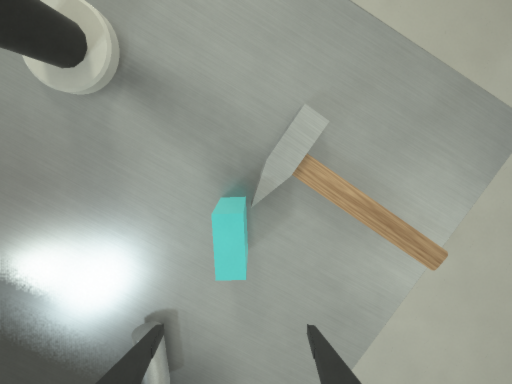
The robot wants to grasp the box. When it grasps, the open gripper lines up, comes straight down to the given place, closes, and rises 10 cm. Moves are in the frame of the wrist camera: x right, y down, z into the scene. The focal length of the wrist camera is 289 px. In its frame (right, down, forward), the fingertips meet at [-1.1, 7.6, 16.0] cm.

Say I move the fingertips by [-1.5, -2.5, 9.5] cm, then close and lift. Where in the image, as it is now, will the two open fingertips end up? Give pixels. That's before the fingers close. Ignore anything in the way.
[181, 248] and [270, 249]

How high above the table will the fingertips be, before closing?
8.2 cm

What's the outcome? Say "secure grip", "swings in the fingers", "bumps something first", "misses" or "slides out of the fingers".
misses

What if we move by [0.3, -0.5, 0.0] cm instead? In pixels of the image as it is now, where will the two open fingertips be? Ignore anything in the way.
[169, 319] and [312, 319]

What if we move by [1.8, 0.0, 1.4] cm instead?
[202, 317] and [333, 317]
